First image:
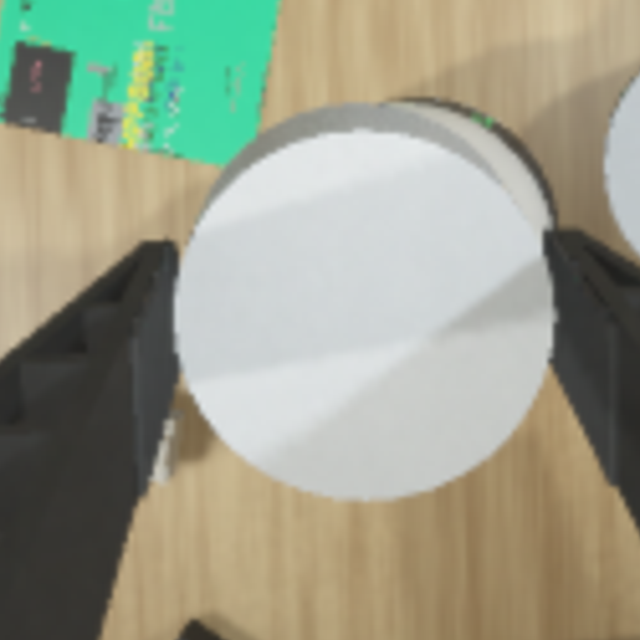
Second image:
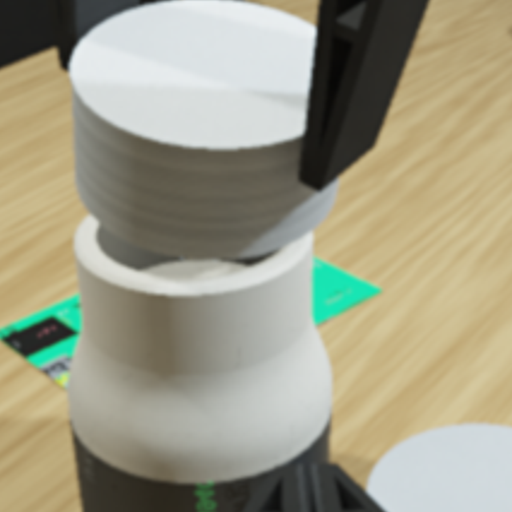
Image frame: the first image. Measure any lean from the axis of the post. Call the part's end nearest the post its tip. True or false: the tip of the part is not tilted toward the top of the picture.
False
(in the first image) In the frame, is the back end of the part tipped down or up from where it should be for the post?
down
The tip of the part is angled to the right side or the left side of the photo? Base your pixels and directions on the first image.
It is angled to the left side.
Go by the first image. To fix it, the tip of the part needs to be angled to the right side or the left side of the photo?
It needs to be angled to the right side.
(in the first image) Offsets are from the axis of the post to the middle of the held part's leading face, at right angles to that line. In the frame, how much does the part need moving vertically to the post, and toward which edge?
4.0 mm, toward the bottom edge
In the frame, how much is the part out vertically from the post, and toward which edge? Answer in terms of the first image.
4.0 mm, toward the top edge
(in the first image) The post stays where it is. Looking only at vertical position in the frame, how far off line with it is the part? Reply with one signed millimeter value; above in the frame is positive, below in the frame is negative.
+4.0 mm
